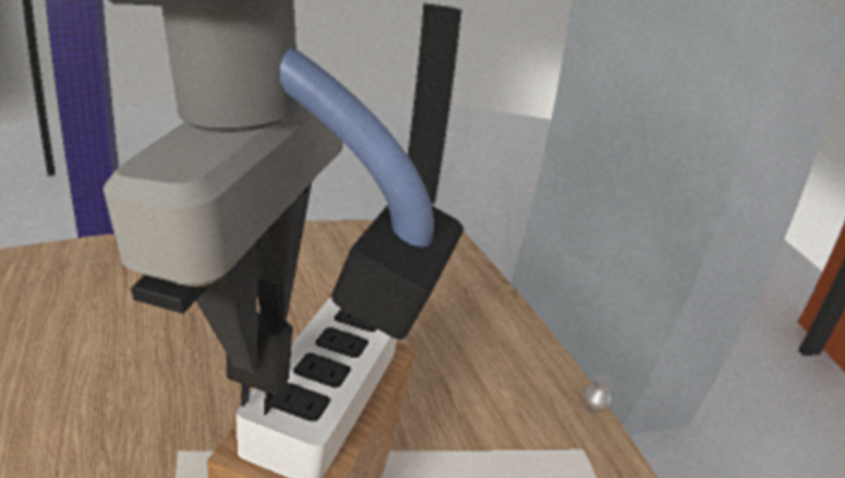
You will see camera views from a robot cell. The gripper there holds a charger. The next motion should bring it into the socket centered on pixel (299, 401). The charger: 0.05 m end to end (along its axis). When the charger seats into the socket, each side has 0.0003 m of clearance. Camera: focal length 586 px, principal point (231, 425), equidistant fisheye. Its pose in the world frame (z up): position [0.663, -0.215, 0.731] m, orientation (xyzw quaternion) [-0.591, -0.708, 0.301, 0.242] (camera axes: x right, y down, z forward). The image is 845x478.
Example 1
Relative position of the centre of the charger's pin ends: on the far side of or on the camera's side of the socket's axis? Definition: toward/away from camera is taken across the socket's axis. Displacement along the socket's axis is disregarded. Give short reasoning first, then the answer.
Bottom at (256, 408), socket at (299, 401)
Gap along the axis ≈ 2.0 mm
Pushed straight in, it lands at (256, 411)
Its miss has a component of 12.3 px towards the camera
Scale that way ≈ 1.34 px/mm
Offset = 12.3 / 1.34 = 9.2 mm
Final answer: Camera's side
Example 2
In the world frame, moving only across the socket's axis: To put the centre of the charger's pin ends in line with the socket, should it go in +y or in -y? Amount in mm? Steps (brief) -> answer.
Move right ≈ 21.7 mm, along [-0.09, 1.00, 0.00]
Move away from the camera ≈ 9.2 mm, along [-1.00, -0.09, 0.00]
y: 21.7 × 1.0 + 9.2 × -0.09 = 20.9 mm
Final answer: +y, 20.9 mm
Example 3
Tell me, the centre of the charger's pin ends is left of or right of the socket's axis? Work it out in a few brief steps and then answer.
Bottom at (256, 408), socket at (299, 401)
Gap along the axis ≈ 2.0 mm
Pushed straight in, it lands at (256, 411)
Its miss has a component of 43.0 px left
Scale that way ≈ 1.98 px/mm
Offset = 43.0 / 1.98 = 21.7 mm
Final answer: Left
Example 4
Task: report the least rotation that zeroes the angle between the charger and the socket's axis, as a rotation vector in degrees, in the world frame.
[0, 3, 0]
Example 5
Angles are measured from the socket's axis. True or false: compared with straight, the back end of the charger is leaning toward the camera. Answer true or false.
false
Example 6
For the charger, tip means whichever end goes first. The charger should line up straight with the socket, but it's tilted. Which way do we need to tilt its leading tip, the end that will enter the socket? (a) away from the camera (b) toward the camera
a
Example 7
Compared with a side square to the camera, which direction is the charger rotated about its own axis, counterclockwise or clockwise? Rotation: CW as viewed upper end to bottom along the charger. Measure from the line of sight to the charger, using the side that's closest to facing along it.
Clockwise
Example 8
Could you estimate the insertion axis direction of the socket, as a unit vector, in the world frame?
[0.00, 0.00, -1.00]
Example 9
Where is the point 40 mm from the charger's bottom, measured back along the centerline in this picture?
(258, 340)
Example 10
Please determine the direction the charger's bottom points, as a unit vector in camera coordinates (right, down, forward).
[0.00, 0.74, 0.67]
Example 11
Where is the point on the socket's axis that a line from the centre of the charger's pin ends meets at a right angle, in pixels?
(300, 398)
